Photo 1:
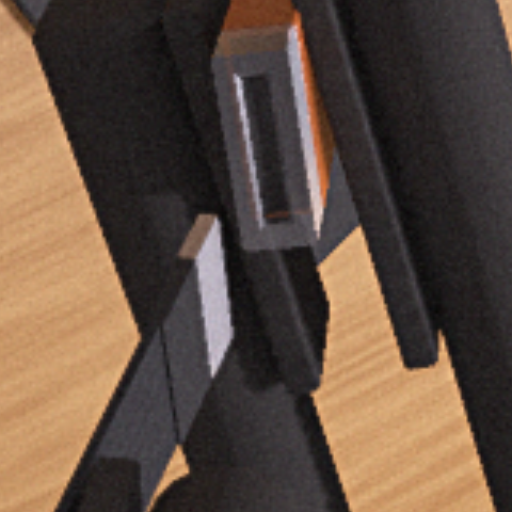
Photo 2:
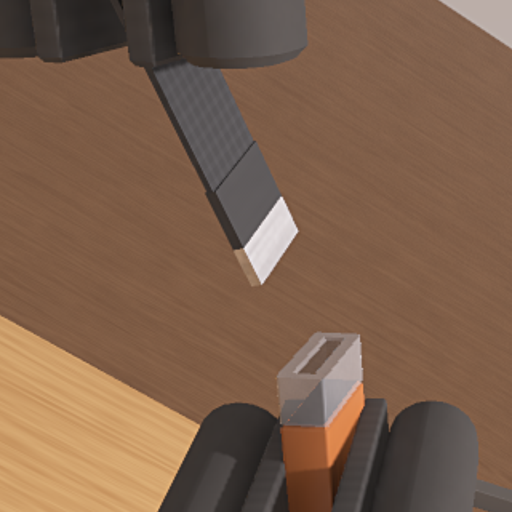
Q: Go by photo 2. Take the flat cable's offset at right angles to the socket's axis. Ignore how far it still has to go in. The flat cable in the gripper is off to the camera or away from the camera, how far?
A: To the camera, 2.4 mm.

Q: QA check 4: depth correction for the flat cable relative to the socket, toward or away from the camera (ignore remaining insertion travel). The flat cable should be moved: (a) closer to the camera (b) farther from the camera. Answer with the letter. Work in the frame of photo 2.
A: b

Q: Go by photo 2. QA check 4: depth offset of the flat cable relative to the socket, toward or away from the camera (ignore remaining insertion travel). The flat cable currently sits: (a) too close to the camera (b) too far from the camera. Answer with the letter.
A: a

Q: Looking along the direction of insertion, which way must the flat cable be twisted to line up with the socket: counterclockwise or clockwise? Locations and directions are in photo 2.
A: counterclockwise

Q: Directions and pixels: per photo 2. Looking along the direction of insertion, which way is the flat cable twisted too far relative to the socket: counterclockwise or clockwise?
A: clockwise

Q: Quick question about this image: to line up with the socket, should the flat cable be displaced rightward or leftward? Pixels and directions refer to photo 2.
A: It should be displaced rightward.

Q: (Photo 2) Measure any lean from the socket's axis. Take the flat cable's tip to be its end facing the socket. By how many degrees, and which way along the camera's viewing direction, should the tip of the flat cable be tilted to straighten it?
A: 10° toward the camera

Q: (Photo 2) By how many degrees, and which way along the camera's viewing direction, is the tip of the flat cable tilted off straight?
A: 10° away from the camera

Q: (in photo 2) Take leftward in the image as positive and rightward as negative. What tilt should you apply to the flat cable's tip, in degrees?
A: 19°

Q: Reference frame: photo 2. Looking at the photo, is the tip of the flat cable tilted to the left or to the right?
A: To the right.

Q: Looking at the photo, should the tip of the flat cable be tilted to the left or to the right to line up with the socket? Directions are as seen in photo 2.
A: To the left.
